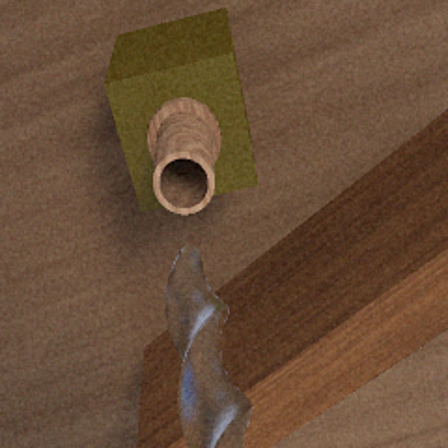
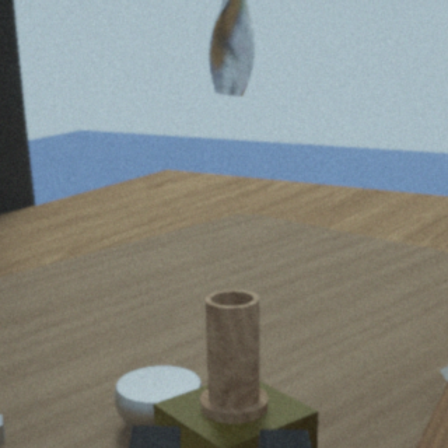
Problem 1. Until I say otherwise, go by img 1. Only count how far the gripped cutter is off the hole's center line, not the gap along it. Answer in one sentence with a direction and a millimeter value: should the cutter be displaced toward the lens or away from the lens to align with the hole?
It should be displaced 3 mm away from the lens.
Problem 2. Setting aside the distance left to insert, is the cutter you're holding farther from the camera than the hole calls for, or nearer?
Nearer
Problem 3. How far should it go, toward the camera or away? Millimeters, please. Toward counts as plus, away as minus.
-3 mm
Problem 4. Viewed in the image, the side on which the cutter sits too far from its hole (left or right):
Right
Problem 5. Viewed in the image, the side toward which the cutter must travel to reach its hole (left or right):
Left
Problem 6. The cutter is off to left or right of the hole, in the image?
Right
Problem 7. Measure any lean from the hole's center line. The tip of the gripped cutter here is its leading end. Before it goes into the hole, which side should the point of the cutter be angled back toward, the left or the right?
It should be angled back toward the right.
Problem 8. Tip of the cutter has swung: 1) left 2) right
1
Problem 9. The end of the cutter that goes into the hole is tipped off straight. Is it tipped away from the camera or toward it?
toward
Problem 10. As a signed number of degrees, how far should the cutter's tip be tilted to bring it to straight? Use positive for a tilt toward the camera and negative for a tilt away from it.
-2°
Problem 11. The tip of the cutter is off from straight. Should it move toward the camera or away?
away
